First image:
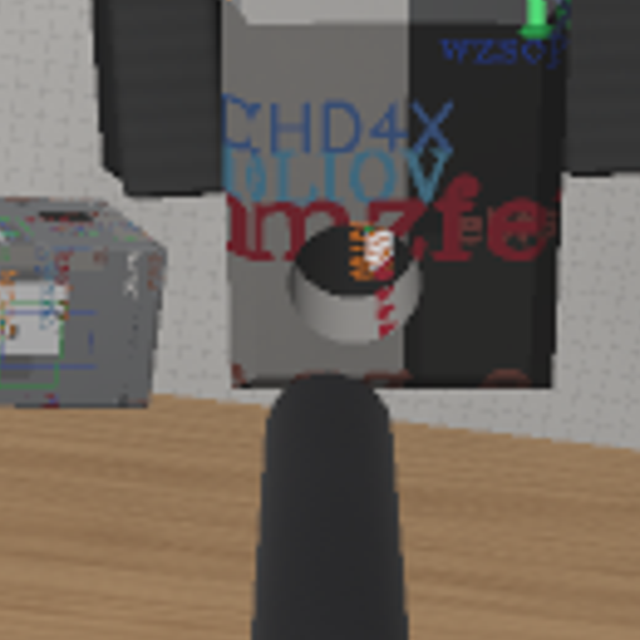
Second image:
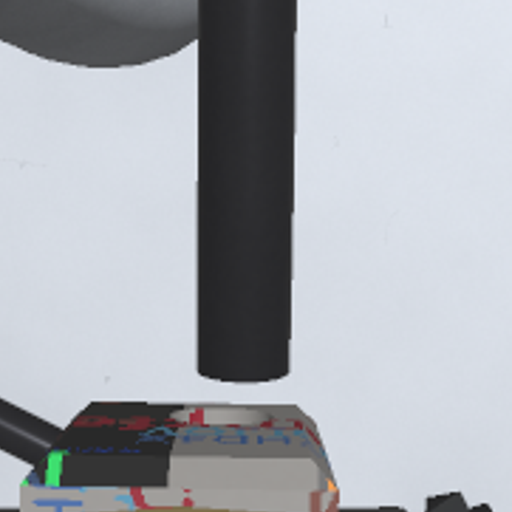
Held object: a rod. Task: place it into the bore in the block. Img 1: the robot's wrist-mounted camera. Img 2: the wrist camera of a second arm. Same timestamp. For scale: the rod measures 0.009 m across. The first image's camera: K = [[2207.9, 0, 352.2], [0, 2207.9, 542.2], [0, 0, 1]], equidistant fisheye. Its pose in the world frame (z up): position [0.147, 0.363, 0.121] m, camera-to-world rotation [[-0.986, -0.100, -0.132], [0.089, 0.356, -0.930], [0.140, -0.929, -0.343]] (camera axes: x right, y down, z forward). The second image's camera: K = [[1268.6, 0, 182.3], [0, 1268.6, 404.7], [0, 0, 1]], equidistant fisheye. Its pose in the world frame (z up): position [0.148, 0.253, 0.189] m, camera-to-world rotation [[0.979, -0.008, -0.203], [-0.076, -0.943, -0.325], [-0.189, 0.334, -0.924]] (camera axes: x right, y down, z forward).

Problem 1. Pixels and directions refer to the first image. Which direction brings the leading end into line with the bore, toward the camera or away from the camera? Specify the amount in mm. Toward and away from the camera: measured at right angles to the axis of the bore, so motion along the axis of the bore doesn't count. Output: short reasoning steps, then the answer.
The first image: leading end at (328, 432), bore at (354, 283)
The second image: leading end at (243, 370), bore at (221, 416)
Let g be the gap along the axis, d the offset away from the first image's camera, and s the offset to the right in the first image
s ≈ -2.0 mm
In the first image it looks 10.4 mm out along the axis: 0.42 g + 0.91 d + 0.01 s = 10.4
In the second image it looks 4.4 mm out along the axis: 0.99 g + 0.16 d = 4.4
Solving: g = 2.8 mm, d = 10.2 mm
=> toward, 10.2 mm

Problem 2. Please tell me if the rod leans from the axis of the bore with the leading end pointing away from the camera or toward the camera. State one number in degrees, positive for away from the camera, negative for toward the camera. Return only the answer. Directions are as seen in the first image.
8

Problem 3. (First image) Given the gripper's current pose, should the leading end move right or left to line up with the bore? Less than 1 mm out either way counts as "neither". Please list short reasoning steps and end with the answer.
Leading end at (328, 432), bore at (354, 283)
Gap along the axis ≈ 2.8 mm
Pushed straight in, it lands at (328, 414)
Its miss has a component of 28.2 px left
Scale that way ≈ 14.24 px/mm
Offset = 28.2 / 14.24 = 2.0 mm
=> right

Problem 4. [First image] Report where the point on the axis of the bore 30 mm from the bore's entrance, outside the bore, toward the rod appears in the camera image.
(361, 503)

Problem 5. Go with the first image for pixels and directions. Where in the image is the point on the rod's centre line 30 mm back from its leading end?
(329, 617)

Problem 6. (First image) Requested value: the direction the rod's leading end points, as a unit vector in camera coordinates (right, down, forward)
[-0.01, -0.40, 0.92]

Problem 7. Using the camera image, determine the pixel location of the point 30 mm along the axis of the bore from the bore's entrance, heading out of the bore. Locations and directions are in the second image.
(225, 73)

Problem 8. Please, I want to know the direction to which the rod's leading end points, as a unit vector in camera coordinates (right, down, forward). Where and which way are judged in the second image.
[0.00, 0.96, 0.28]

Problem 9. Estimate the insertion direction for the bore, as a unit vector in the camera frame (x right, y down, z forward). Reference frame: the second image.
[-0.01, 0.99, 0.15]

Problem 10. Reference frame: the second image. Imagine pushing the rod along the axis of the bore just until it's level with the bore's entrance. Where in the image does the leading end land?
(242, 399)
